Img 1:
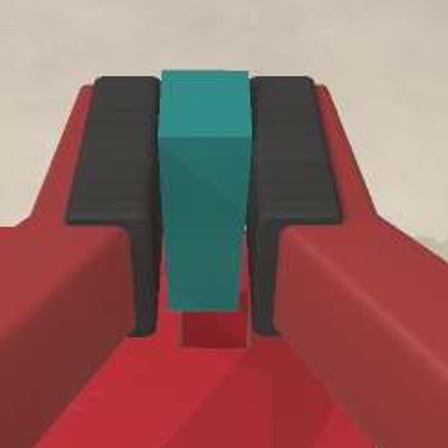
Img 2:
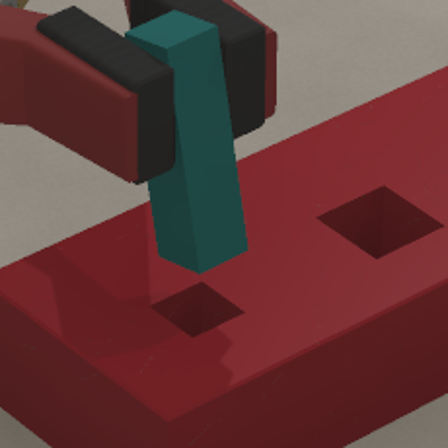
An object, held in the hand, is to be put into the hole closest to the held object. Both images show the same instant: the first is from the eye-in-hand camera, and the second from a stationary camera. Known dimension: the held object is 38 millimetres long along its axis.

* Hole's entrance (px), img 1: [214, 317]
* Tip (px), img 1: [203, 278]
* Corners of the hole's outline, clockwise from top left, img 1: [181, 289], [249, 290], [250, 348], [178, 347]
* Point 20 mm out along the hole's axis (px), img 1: [216, 225]
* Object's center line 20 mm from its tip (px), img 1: [204, 199]
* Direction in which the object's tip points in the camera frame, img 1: [-0.02, 0.72, 0.70]
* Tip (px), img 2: [203, 253]
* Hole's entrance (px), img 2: [197, 309]
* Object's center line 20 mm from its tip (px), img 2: [186, 138]
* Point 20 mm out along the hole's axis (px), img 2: [197, 205]
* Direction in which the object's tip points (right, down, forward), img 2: [0.09, 0.83, 0.55]
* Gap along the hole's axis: 9.7 mm
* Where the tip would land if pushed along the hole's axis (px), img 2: [203, 303]
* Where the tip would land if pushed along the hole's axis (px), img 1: [203, 321]

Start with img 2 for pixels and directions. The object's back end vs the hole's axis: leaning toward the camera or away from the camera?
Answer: Away

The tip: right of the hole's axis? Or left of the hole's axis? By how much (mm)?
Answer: 1.0 mm right

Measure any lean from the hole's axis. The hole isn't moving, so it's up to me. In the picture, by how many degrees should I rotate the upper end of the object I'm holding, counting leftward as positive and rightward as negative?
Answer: -8°

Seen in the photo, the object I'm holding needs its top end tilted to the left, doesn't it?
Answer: No

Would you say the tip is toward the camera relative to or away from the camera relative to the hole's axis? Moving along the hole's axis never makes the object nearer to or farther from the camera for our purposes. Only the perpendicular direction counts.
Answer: Away

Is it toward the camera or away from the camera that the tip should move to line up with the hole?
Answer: Toward

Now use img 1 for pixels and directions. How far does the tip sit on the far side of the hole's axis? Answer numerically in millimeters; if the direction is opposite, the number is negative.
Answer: -0.6
